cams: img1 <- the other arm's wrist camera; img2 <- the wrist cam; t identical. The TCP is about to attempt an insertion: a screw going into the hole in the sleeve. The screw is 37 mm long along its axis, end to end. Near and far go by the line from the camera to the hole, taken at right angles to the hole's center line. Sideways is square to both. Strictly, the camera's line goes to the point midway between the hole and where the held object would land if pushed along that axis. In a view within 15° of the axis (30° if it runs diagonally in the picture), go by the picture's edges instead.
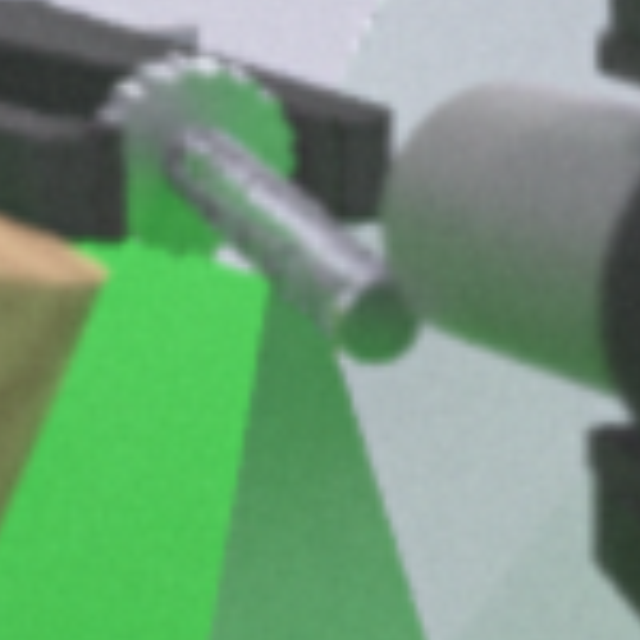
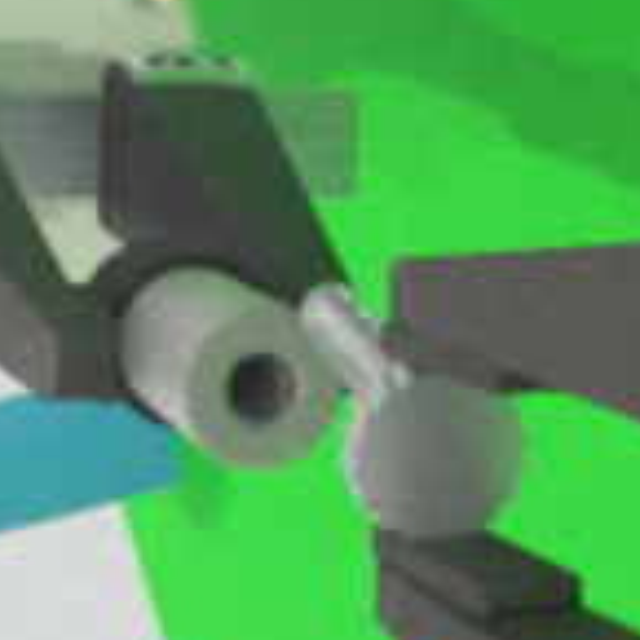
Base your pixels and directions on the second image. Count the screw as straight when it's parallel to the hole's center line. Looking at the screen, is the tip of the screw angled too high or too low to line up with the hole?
Too high
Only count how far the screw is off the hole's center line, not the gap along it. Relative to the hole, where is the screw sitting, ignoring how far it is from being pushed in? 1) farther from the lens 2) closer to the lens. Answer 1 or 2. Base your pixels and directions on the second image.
1
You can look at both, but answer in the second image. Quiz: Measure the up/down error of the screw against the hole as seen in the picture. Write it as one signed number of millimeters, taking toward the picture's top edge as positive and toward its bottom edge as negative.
+8 mm
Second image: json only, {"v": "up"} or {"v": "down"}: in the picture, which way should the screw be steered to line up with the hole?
{"v": "down"}
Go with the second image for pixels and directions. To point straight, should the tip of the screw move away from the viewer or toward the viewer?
toward
